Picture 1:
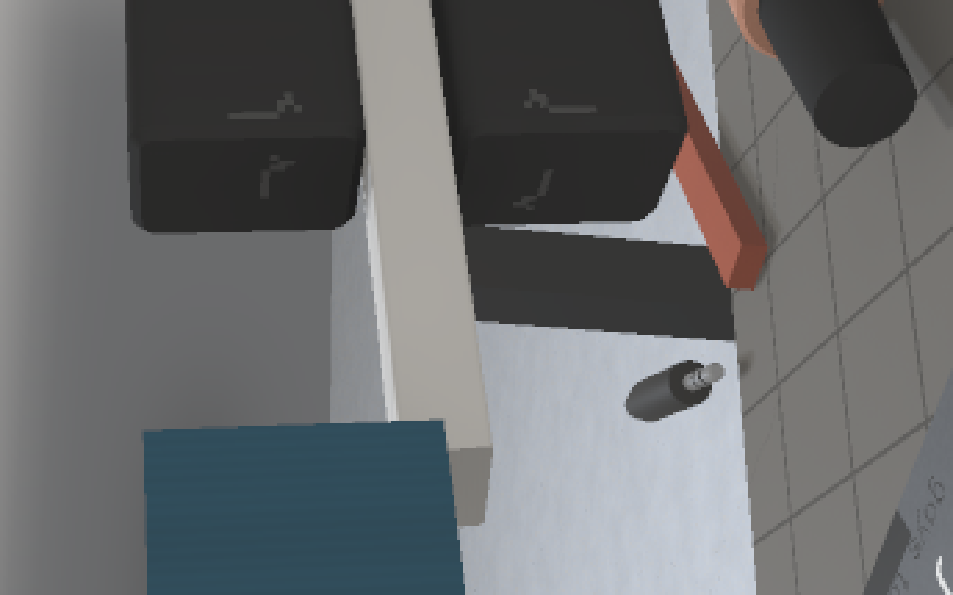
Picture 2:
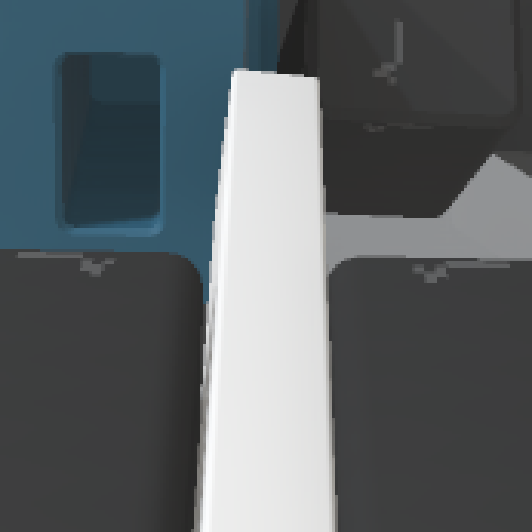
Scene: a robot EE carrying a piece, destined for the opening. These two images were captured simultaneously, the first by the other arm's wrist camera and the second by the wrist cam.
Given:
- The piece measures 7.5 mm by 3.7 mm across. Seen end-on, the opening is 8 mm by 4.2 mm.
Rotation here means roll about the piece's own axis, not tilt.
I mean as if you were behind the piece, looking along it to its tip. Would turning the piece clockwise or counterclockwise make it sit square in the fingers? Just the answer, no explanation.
Counterclockwise

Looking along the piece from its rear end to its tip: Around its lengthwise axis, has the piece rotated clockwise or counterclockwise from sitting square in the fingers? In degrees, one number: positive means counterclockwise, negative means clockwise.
-5

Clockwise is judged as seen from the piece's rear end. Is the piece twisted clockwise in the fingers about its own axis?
Yes
